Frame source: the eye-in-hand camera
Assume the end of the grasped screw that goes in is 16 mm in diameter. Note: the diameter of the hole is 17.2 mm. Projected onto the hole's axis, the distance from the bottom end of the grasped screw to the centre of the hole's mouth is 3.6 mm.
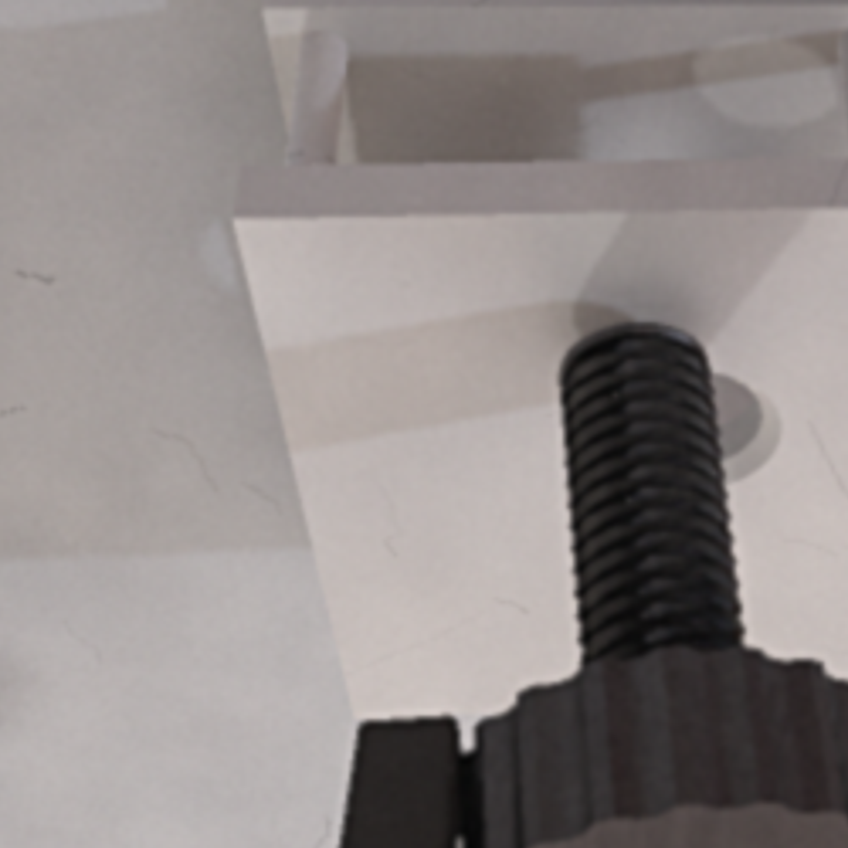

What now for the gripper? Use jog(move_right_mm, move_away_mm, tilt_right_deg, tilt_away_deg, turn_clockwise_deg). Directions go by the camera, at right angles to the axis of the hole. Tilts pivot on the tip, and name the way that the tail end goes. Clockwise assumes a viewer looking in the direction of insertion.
jog(5.1, 15.8, -3, -3, 0)
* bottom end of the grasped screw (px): (634, 366)
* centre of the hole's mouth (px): (686, 434)
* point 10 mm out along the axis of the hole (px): (690, 506)
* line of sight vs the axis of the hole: 50.8°
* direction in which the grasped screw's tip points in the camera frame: [-0.16, -0.81, 0.57]
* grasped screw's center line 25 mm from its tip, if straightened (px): (641, 563)
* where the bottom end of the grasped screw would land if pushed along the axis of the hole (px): (633, 340)
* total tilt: 4.4°
